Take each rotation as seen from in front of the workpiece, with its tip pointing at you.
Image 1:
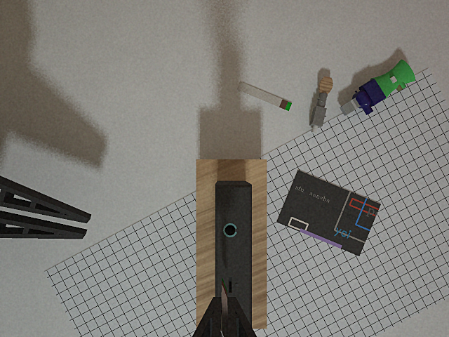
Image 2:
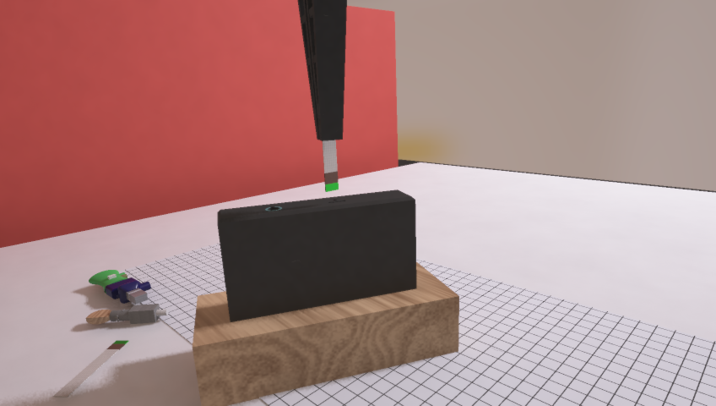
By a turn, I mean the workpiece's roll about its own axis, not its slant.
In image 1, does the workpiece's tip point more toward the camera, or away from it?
Away
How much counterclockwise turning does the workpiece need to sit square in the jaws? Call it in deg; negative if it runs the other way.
20
